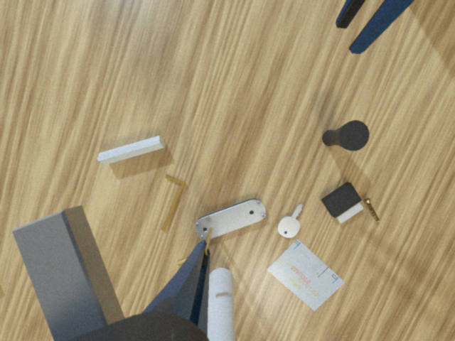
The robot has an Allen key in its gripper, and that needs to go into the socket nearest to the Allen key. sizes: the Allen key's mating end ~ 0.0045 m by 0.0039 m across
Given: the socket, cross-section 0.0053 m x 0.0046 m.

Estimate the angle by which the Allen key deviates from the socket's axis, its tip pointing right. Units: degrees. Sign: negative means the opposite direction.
3
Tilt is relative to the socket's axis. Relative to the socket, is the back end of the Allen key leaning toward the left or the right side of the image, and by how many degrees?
Toward the left side, 3 degrees
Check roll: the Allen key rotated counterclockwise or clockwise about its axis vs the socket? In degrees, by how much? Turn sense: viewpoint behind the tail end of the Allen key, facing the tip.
Hard to tell from this view: somewhere between 41° clockwise and 22° counterclockwise. A closer look or another angle would help.
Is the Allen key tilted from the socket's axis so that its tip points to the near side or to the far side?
Far side
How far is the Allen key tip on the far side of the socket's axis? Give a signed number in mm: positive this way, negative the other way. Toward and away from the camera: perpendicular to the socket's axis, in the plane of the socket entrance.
-6
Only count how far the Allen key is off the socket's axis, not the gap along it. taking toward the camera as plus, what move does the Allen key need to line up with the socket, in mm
-6 mm
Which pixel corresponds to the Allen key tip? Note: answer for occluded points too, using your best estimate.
x=211, y=229
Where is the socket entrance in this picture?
x=204, y=229
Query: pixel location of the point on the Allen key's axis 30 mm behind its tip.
x=208, y=239
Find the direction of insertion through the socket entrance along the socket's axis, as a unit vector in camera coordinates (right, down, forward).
[-0.02, -0.12, 0.99]
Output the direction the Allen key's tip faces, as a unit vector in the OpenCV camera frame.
[0.01, 0.00, 1.00]
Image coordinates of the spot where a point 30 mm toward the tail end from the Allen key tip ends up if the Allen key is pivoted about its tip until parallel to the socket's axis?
x=209, y=242
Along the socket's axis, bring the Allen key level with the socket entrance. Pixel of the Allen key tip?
x=211, y=226
